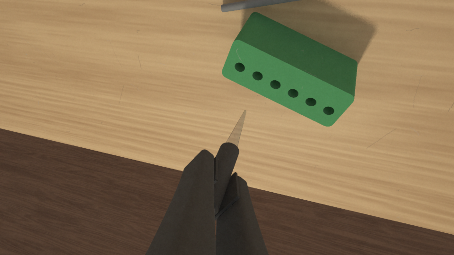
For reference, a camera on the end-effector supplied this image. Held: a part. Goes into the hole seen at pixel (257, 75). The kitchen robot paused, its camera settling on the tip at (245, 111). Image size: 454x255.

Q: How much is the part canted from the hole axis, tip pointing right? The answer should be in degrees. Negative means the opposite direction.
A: -1
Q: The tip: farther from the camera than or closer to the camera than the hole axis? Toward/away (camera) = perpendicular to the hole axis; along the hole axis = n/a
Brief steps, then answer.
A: Tip at (245, 111), hole at (257, 75)
Gap along the axis ≈ 42.5 mm
Pushed straight in, it lands at (263, 70)
Its miss has a component of 7.8 px closer to the camera
Scale that way ≈ 1.22 px/mm
Offset = 7.8 / 1.22 = 6.4 mm
So: closer
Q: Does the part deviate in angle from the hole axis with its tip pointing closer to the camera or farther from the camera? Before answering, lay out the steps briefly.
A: Tip at (245, 111)
50 mm back along its center line: (222, 167)
If it were straight, that would be at (214, 178)
The difference has a component of 11.7 px closer to the camera
At about 1.23 px/mm, that's 11.7 / 1.23 = 9.5 mm
Its rear end leans asin(9.5 / 50) = 11° that way, so its tip points farther from the camera
So: farther
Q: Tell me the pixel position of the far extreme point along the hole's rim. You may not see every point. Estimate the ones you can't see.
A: (255, 79)
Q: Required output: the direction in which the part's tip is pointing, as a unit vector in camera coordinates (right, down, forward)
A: [0.25, -0.55, 0.80]
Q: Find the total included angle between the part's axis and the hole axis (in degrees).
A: 11 degrees
